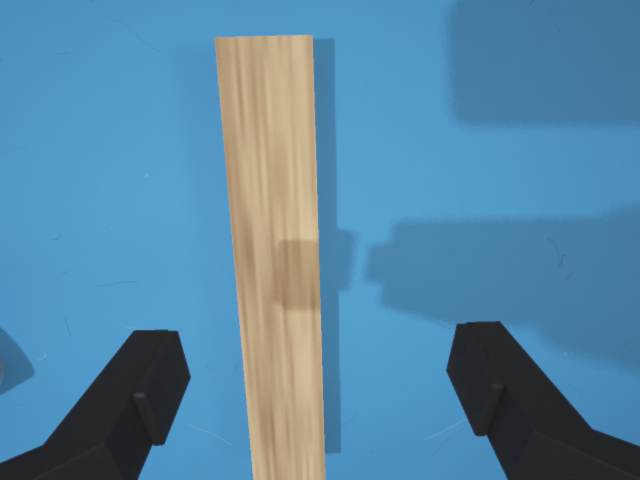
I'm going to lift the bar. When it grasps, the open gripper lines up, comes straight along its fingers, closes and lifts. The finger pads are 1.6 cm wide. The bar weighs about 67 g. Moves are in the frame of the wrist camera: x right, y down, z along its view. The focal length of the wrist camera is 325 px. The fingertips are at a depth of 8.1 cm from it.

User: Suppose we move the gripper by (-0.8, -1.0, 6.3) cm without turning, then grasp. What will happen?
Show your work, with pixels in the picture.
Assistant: Open fingertips: (226, 281) and (374, 277)
Their height above the table: 0.8 cm
Way in: clear.
The fingers overlap it by 1.2 cm from their tips.
Width at the pads: 3.4 cm
Once gripped, the pads press on it head-on.
Weight: about 67 g
Center of mass: (280, 286)
The pads can hold that.
Answer: It's held firmly, and lifts cleanly.
